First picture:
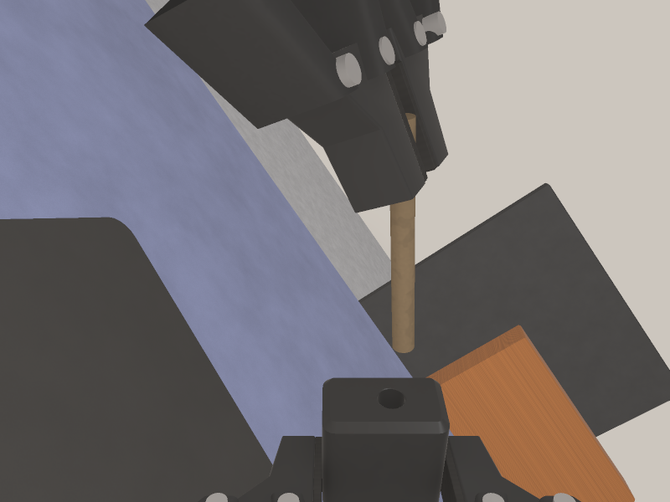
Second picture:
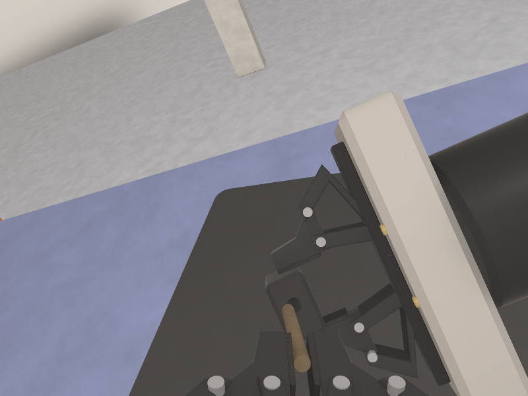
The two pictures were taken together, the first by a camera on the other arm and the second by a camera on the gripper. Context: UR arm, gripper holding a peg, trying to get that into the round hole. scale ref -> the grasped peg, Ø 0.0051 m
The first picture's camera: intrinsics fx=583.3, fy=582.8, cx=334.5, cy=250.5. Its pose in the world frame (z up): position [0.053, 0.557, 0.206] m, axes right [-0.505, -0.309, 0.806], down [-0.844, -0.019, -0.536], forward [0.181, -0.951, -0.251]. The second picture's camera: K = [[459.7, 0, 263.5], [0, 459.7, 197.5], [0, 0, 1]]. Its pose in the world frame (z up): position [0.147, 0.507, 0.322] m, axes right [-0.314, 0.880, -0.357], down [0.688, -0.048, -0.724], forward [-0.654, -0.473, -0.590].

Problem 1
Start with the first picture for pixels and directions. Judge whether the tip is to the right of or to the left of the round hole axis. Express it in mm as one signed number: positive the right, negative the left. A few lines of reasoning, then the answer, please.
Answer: Tip at (403, 346), round hole at (391, 398)
Gap along the axis ≈ 13.4 mm
Pushed straight in, it lands at (399, 389)
Its miss has a component of 7.6 px to the right
Scale that way ≈ 4.2 px/mm
Offset = 7.6 / 4.2 = 1.8 mm
So: 1.8
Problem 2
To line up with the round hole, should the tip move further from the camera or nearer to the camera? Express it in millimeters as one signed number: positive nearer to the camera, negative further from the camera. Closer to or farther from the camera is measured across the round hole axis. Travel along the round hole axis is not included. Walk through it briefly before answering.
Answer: The first picture: tip at (403, 346), round hole at (391, 398)
The second picture: tip at (288, 310), round hole at (294, 305)
Let g be the gap along the axis, d the offset away from the first picture's camera, and s the offset to the right in the first picture
s ≈ 1.8 mm
In the first picture it looks 11.9 mm out along the axis: 0.73 g + 0.69 d - 0.01 s = 11.9
In the second picture it looks -3.1 mm across the axis (right is positive): -1.0 d + 0.07 s = -3.1
Solving: g = 13.3 mm, d = 3.2 mm
So: 3.2
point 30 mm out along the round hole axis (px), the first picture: (399, 293)
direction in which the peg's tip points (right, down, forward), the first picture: [0.06, 0.87, 0.48]
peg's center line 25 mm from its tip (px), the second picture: (293, 330)
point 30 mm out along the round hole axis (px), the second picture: (300, 322)
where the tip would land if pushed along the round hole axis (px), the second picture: (286, 303)
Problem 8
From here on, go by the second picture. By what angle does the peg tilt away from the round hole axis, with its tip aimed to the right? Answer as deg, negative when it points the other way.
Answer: -1
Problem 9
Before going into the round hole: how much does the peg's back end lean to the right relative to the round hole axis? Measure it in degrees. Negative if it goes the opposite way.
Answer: 1
